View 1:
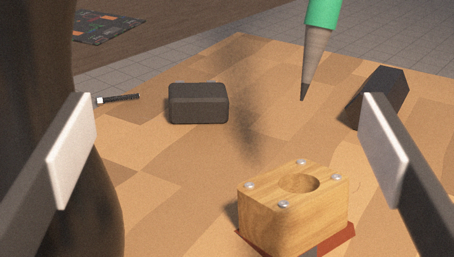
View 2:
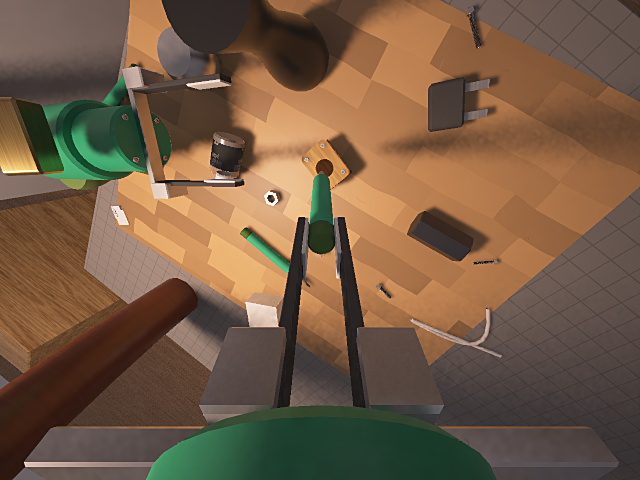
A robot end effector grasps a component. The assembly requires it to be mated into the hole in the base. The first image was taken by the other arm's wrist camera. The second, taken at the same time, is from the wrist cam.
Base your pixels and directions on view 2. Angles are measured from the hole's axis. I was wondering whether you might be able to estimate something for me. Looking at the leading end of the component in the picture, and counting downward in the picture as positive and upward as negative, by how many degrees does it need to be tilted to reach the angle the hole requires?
+15°
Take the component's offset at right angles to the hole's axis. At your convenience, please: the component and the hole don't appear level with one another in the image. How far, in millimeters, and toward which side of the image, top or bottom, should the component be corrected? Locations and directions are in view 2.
Toward the top, 1 mm
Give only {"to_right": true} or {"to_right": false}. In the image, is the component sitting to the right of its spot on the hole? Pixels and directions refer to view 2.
{"to_right": true}
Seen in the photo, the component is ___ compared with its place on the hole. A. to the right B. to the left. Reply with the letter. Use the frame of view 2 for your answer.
A
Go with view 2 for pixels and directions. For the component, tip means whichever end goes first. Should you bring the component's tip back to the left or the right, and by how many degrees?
The right, 10°
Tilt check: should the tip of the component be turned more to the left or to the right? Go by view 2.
right
